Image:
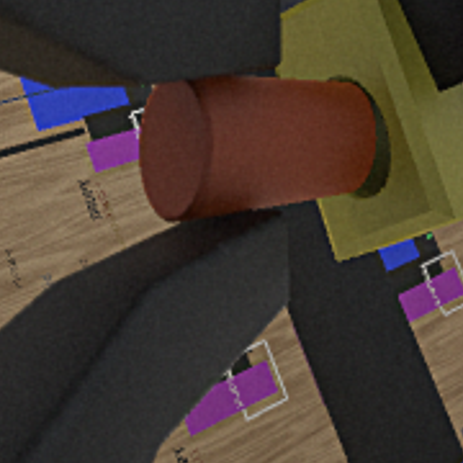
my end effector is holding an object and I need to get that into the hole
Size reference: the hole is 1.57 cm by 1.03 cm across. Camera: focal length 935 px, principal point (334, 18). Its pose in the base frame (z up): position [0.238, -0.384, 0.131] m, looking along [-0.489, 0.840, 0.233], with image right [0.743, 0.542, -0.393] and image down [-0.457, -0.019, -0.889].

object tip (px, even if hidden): (347, 137)
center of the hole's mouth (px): (350, 137)
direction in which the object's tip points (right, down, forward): [0.46, 0.09, 0.88]
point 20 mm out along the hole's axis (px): (249, 148)
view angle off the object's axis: 27°
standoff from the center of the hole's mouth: 0.7 mm
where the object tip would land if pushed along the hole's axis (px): (350, 137)
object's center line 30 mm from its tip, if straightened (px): (179, 156)
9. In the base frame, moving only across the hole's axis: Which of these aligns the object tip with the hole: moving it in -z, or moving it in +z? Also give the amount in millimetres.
0.0 mm
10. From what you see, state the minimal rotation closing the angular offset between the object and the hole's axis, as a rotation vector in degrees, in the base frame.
[-1, -1, -8]
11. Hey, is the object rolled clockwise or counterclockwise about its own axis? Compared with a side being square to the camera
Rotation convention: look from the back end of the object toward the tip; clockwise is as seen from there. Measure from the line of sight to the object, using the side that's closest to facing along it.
clockwise
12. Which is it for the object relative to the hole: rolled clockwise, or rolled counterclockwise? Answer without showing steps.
clockwise
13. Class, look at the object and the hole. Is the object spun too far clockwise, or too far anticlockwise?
clockwise
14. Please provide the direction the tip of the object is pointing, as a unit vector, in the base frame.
[-0.13, 0.99, -0.05]
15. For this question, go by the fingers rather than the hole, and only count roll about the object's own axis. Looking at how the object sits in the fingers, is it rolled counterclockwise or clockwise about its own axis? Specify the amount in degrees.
clockwise, 1°
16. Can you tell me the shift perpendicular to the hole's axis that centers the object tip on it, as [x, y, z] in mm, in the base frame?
[0.1, 0.0, 0.0]
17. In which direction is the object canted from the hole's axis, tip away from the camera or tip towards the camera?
away
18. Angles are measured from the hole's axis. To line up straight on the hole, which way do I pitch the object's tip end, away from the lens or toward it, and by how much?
Toward the lens, 8°
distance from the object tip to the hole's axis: 0.1 mm
